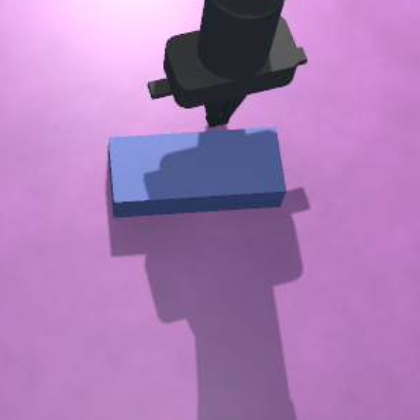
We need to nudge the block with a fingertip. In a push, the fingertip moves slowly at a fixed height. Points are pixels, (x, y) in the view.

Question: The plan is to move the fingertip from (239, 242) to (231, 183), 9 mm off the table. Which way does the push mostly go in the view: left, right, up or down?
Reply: up

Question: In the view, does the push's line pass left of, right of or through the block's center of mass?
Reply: Right of it

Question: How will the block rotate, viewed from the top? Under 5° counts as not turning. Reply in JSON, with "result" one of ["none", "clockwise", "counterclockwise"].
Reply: {"result": "counterclockwise"}
